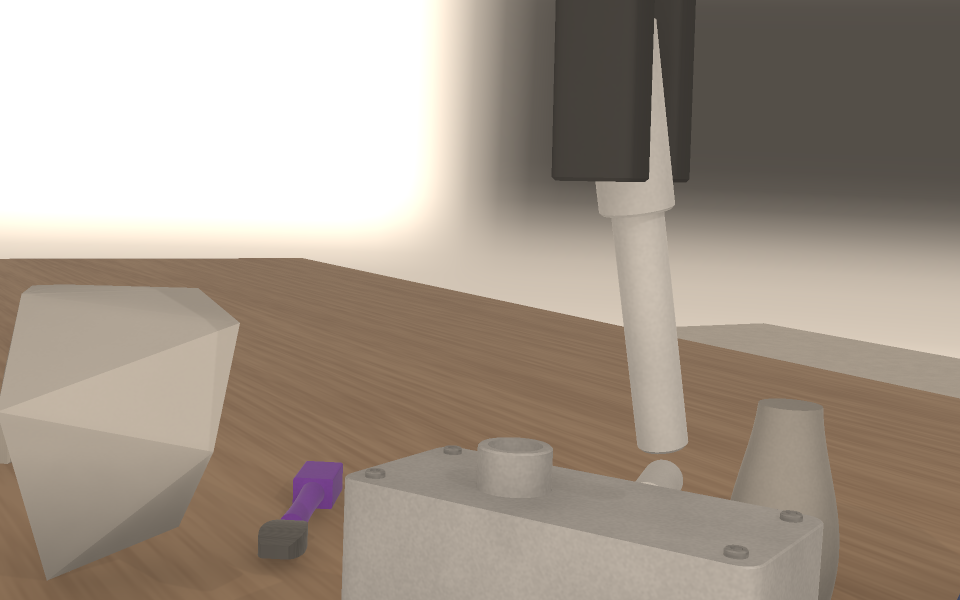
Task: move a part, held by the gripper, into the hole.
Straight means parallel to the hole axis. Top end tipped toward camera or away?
toward

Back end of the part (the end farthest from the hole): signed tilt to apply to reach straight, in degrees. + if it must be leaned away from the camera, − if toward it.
7°

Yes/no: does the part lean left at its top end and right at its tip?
yes

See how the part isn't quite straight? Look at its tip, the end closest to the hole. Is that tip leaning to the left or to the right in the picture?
Right

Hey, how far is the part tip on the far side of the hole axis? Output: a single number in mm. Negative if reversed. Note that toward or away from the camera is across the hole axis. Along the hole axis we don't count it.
-9.4

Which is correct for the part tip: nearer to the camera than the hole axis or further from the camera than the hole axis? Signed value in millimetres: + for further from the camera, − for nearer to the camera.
-9.4
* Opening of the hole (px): (515, 445)
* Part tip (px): (663, 446)
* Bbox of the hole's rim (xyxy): [487, 438, 543, 451]
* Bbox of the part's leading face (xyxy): [641, 438, 685, 454]
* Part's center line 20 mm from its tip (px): (651, 343)
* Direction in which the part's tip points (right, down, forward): [0.14, 0.97, 0.22]
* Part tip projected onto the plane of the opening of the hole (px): (661, 466)
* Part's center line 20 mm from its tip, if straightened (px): (669, 339)
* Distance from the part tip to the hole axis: 29.5 mm
